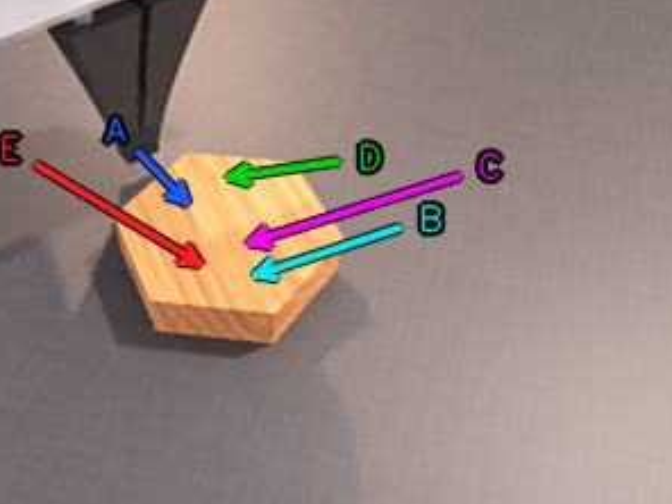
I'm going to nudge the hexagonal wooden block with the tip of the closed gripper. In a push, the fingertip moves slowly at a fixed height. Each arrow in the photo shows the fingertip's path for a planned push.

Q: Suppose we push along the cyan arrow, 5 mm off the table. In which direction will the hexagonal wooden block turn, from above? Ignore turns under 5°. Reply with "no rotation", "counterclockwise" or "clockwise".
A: clockwise

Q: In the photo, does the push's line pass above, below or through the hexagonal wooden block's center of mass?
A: Below it

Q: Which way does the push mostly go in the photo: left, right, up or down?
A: left

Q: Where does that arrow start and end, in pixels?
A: From [399, 228] to [256, 274]
